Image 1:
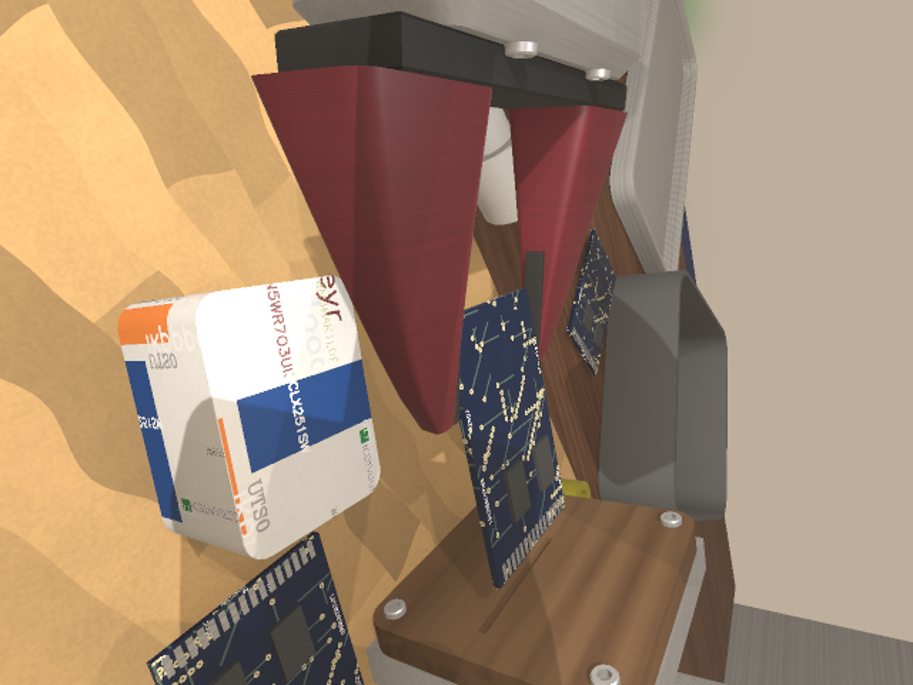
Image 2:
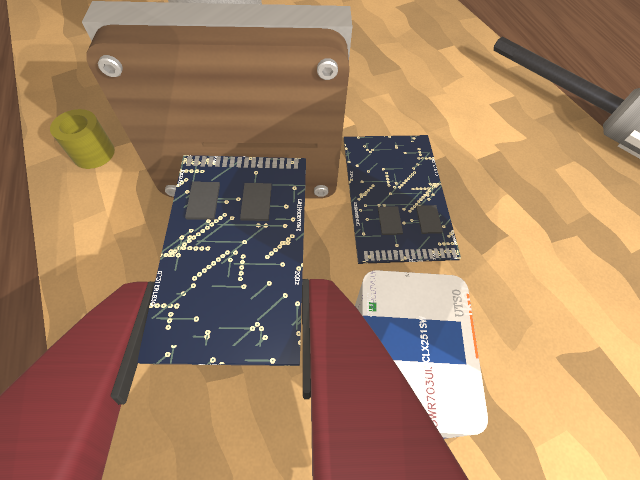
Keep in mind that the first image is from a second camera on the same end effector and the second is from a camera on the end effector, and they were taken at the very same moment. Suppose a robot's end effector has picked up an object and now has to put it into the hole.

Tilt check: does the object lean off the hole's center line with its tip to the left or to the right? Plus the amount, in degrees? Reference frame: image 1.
right, 1 degree
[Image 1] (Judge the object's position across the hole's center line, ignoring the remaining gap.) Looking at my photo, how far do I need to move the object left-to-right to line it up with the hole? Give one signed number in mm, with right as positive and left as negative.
-4.7 mm
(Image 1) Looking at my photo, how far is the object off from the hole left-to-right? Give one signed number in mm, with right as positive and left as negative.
+4.7 mm
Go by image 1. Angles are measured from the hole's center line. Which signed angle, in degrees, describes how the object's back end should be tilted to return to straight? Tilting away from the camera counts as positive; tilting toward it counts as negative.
-2°
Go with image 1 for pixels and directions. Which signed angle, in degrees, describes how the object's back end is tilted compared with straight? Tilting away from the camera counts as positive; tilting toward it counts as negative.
+2°
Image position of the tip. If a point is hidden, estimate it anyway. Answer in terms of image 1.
(533, 542)
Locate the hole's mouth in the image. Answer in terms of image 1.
(519, 579)
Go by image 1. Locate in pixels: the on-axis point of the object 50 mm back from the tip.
(493, 333)
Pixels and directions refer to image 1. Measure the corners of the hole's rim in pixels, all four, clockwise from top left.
(545, 536), (552, 538), (485, 634), (477, 631)
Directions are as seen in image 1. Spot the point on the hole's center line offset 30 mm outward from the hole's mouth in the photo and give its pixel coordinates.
(498, 462)
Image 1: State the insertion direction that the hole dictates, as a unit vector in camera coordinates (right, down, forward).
[0.18, 0.96, 0.21]
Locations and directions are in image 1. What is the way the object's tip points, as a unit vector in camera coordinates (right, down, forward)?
[0.20, 0.97, 0.17]
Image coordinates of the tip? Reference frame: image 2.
(245, 158)
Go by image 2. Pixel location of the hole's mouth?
(260, 145)
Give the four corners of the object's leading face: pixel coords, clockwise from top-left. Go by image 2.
(183, 154), (306, 157), (306, 161), (185, 158)
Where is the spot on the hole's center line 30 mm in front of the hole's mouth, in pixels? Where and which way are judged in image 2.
(253, 228)
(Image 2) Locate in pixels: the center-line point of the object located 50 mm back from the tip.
(223, 332)
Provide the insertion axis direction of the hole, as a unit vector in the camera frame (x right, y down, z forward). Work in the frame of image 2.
[-0.02, -0.87, 0.50]
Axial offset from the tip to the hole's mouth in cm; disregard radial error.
0.83 cm
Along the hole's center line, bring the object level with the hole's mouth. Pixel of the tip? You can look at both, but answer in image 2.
(247, 136)
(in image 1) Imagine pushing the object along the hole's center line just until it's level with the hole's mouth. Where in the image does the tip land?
(538, 574)
